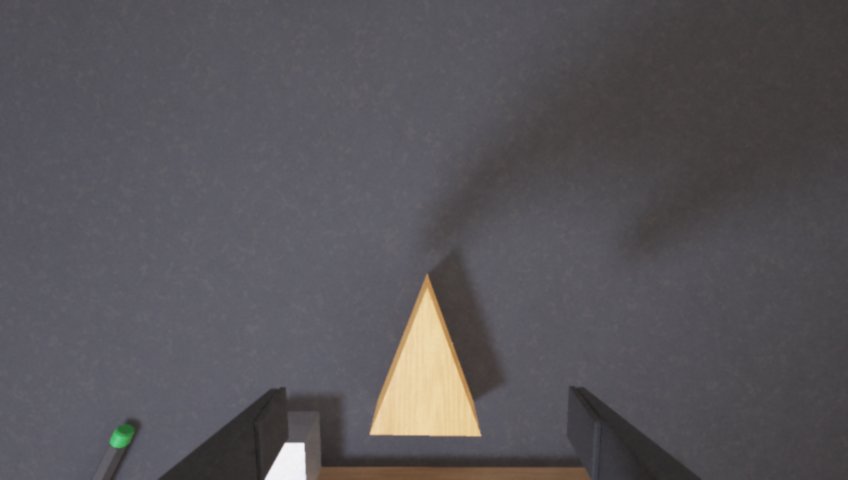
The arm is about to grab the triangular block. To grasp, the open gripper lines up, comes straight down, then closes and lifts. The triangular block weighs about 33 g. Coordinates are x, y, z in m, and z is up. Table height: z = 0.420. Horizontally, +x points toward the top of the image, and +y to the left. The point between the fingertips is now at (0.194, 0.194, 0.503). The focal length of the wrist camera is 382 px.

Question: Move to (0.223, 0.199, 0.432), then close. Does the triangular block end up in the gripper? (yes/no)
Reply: yes
